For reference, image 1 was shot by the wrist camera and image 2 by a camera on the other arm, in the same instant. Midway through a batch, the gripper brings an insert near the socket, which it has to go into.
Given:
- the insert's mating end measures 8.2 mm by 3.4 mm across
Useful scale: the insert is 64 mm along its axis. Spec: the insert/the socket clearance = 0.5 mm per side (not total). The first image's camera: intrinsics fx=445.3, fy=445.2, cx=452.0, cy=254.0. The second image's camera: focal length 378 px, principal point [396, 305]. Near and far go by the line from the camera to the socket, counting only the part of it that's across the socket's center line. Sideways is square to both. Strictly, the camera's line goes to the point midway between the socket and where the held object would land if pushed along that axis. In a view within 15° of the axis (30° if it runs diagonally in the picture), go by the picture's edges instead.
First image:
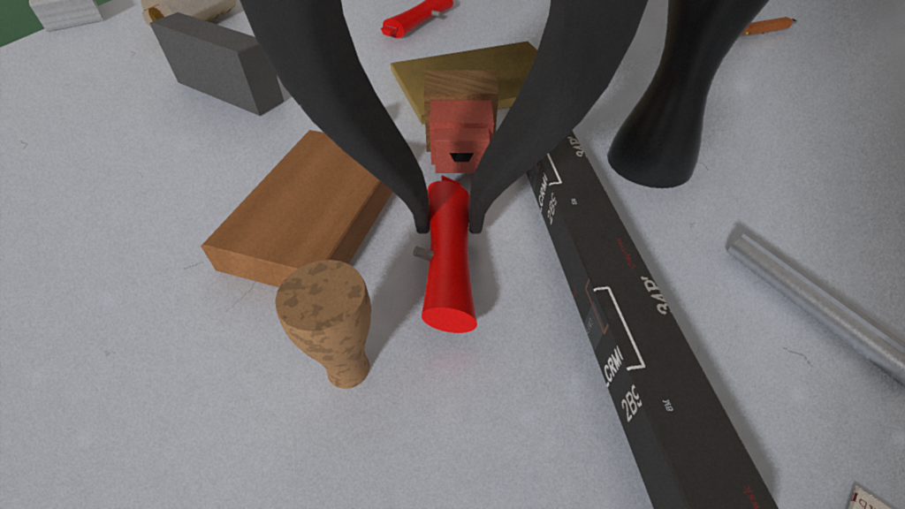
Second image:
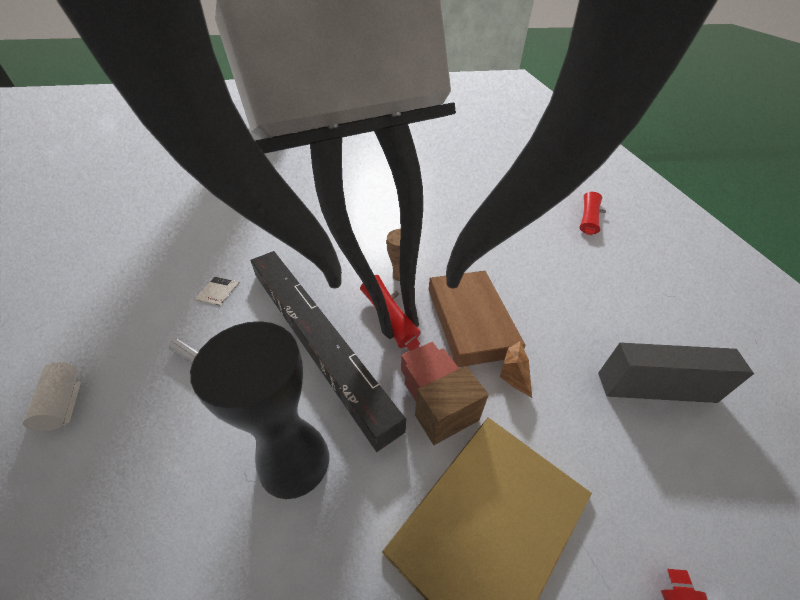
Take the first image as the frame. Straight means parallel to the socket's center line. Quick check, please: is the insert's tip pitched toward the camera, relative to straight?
No

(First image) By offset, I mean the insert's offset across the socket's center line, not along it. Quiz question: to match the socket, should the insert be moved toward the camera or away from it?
Toward it

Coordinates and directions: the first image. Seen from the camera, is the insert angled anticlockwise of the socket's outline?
No

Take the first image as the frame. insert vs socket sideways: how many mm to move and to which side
4.9 mm, right

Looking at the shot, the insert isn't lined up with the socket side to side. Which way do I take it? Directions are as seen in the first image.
Right
